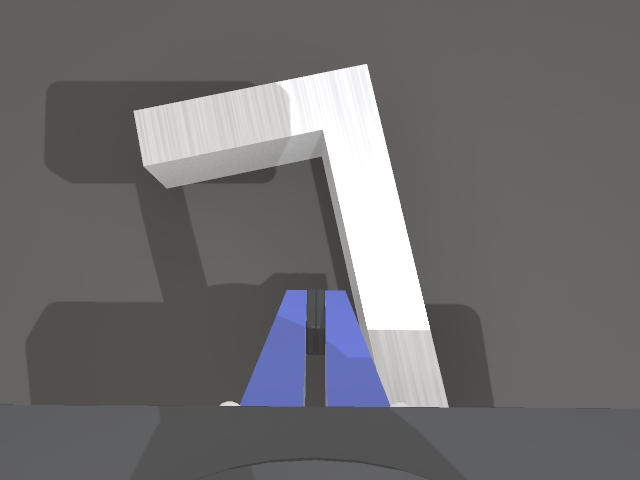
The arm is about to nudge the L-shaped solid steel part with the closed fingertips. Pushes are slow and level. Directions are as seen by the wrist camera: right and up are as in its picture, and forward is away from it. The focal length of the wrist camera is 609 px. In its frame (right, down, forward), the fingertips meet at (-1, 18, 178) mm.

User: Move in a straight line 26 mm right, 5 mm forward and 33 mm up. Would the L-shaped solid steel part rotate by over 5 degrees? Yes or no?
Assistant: Yes

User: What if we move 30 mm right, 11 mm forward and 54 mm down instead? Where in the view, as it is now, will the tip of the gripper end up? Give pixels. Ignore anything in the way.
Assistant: (412, 471)
